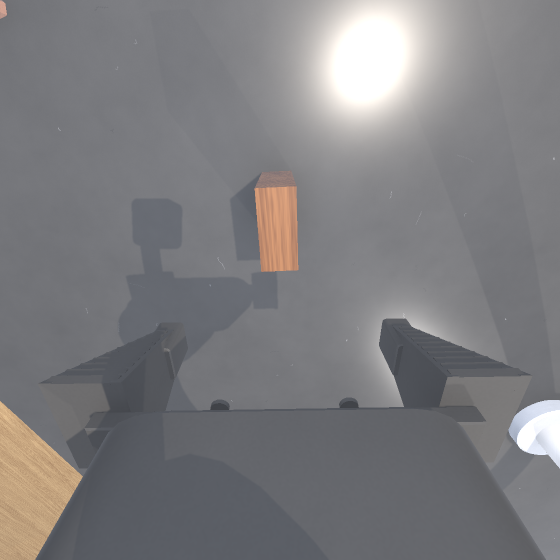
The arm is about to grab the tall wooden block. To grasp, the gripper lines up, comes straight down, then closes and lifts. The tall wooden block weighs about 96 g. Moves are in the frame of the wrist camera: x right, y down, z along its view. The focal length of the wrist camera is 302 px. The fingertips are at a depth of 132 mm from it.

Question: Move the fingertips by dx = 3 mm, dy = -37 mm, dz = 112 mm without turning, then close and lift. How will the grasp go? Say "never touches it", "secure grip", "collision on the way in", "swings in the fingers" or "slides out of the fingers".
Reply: secure grip

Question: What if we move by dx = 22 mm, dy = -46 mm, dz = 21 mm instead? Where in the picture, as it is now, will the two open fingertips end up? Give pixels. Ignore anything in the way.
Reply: [241, 238] and [409, 235]

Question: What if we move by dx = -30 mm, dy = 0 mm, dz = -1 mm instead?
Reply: [116, 336] and [312, 333]

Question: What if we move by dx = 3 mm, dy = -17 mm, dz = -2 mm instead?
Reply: [192, 297] and [389, 293]

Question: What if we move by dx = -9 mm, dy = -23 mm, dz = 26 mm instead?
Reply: [183, 283] and [345, 280]

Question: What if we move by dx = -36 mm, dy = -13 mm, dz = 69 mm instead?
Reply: [164, 297] and [292, 294]

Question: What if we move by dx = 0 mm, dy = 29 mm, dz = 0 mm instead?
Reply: [186, 401] and [380, 398]

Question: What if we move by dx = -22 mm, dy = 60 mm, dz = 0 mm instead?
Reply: [136, 474] and [330, 471]

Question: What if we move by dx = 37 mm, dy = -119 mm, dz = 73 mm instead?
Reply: [273, 141] and [398, 138]
